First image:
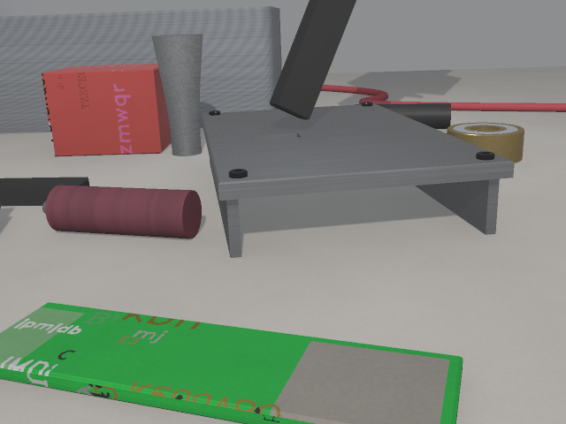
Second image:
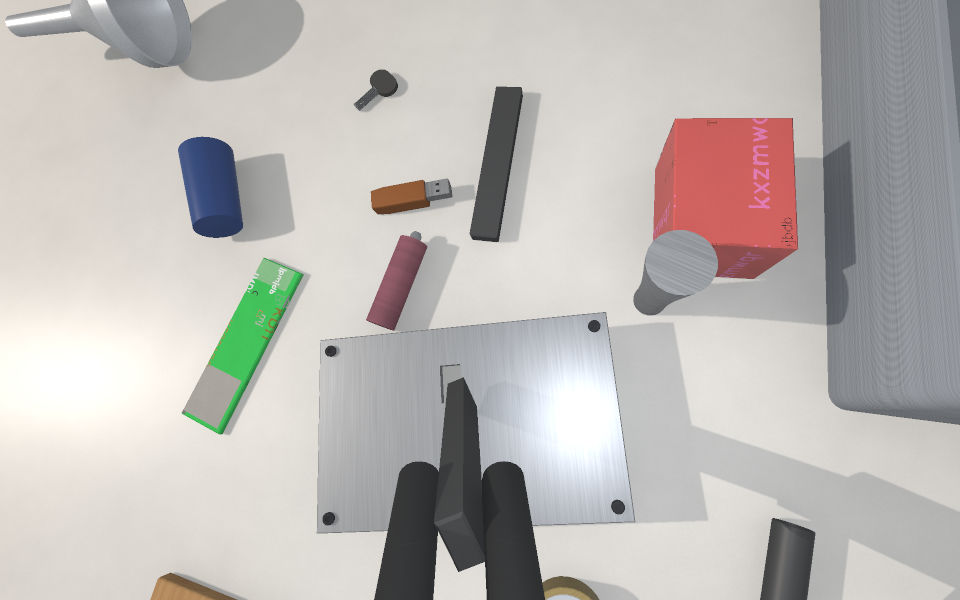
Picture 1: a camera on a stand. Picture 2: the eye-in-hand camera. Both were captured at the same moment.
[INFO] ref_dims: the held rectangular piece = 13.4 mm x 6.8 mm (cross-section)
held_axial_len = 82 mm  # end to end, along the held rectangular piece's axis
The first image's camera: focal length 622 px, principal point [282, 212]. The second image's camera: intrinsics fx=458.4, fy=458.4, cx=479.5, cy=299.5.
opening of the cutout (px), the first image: [277, 136]
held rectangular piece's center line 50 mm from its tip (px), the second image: [461, 464]
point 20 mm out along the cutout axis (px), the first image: [274, 76]
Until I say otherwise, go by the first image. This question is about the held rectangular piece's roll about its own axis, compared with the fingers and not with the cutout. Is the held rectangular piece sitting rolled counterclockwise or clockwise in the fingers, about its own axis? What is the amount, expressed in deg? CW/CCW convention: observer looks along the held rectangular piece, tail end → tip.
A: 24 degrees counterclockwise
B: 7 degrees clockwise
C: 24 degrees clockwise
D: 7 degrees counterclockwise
A
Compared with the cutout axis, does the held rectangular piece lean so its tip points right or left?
left
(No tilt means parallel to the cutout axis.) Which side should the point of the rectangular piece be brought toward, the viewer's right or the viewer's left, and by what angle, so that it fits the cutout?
The viewer's right, 24°
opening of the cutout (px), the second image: [450, 383]
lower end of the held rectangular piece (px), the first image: [288, 112]
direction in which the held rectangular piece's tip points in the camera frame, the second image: [-0.03, -0.19, 0.98]
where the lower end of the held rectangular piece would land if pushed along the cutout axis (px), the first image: [289, 132]
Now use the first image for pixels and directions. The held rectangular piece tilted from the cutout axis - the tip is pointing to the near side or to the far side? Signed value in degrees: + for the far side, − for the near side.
-13
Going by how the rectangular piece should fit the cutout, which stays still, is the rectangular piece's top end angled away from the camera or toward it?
The top end is angled 13 degrees away from the camera.
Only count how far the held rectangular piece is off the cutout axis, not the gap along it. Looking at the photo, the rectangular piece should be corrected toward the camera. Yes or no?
Yes
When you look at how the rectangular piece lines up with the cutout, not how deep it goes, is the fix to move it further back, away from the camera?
No
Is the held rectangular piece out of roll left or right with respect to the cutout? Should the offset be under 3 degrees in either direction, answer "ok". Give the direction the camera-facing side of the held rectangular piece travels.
right
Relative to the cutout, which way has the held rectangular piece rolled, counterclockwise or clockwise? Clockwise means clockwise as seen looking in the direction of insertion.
counterclockwise
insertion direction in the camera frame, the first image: [0.04, 0.95, 0.30]
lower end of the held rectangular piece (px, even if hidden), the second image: [462, 394]
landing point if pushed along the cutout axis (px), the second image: [465, 395]
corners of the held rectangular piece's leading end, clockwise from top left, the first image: [271, 105], [277, 106], [306, 119], [299, 118]
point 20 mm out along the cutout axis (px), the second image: [438, 380]
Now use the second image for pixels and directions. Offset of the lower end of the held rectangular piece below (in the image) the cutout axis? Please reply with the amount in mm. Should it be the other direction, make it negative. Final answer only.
4.8
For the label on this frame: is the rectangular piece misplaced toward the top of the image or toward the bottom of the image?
Bottom
